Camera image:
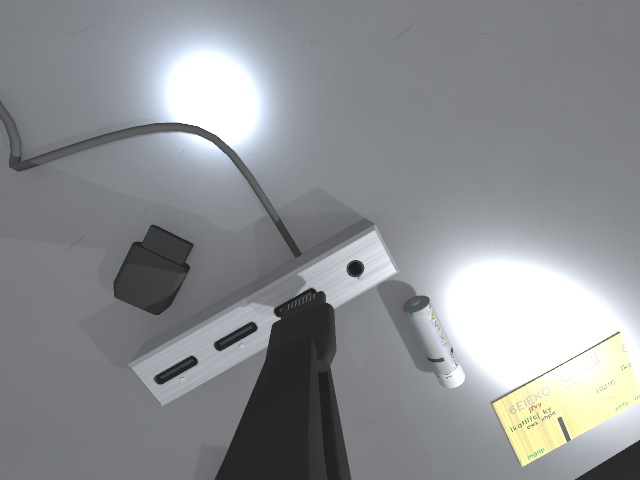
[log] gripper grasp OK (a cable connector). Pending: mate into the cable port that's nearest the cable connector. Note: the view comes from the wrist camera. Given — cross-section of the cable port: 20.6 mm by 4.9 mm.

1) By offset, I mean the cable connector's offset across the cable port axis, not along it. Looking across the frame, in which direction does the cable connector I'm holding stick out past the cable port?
To the right.

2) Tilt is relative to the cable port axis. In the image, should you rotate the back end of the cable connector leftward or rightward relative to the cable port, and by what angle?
Rightward, 8°

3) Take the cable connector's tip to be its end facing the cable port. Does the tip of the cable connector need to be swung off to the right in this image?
No.

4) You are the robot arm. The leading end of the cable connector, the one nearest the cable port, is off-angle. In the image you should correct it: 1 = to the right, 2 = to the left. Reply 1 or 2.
2

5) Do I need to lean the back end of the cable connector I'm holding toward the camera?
Yes.

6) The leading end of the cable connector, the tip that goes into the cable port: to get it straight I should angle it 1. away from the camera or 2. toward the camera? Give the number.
1

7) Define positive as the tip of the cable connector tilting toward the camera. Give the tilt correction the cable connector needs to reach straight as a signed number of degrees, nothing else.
-15

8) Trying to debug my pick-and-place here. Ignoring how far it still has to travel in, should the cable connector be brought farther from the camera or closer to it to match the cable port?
Farther

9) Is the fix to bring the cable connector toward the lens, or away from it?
Away from the lens, 1 mm.

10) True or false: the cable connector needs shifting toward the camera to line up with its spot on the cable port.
False
